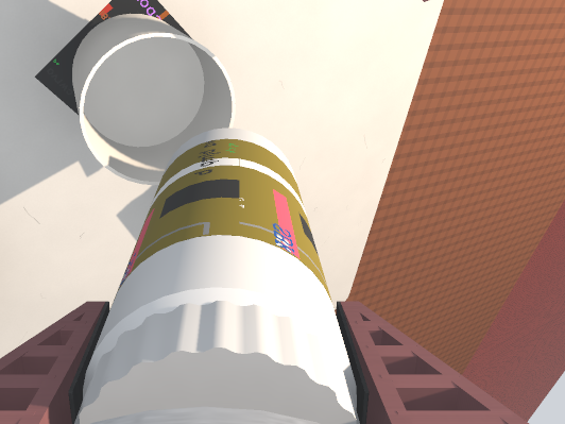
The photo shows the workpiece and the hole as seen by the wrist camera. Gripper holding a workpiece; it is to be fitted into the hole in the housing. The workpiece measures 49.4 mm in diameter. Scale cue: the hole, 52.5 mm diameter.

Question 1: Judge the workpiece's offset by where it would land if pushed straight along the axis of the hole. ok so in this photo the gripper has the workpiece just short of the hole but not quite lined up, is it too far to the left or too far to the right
too far to the right

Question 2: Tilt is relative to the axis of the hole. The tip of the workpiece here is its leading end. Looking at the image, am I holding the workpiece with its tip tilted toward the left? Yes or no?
No

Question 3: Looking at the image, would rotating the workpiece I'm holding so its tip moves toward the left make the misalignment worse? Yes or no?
No

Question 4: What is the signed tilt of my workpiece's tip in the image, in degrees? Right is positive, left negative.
18°

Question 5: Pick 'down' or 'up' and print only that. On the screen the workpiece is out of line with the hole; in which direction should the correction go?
up

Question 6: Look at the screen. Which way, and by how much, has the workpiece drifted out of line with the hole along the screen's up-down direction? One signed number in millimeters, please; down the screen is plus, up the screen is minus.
+29.3 mm

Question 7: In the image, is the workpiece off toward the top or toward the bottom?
Bottom

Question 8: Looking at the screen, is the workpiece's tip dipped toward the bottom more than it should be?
Yes

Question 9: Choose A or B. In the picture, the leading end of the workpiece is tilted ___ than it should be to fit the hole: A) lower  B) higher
A

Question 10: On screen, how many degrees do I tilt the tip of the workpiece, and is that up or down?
3°, up
